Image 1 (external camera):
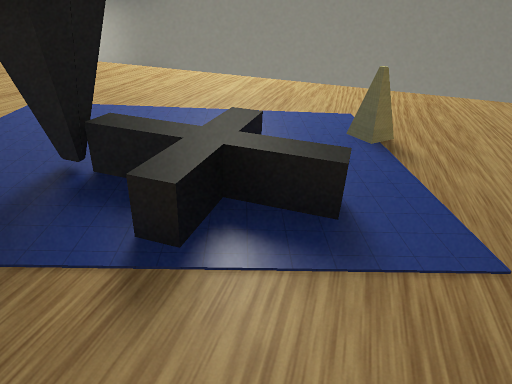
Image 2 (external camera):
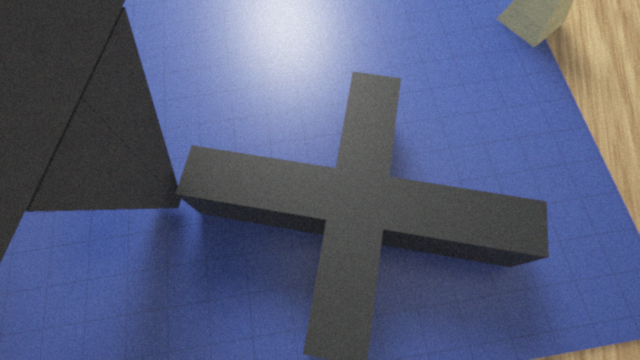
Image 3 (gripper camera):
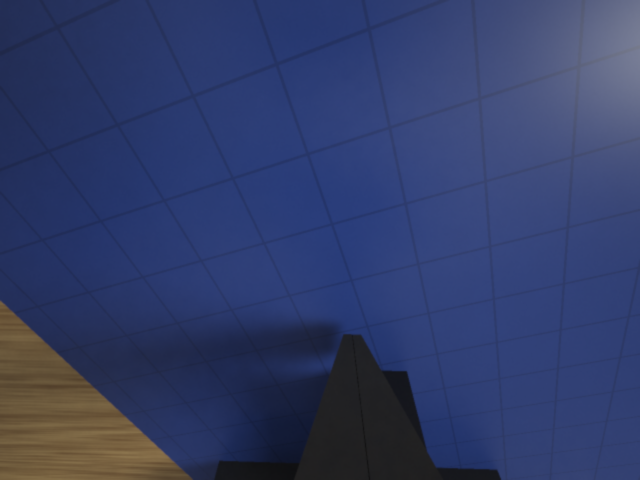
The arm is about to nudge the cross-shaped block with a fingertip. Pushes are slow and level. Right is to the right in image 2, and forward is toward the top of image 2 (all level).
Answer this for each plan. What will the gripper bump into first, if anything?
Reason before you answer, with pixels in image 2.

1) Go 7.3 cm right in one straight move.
Path of the gripper's tip: [167, 201] to [309, 200]
Height above the table: 0.5 cm to 0.5 cm
After 0.6 cm, a finger hits the cross-shaped block at [178, 187].
Answer: The cross-shaped block
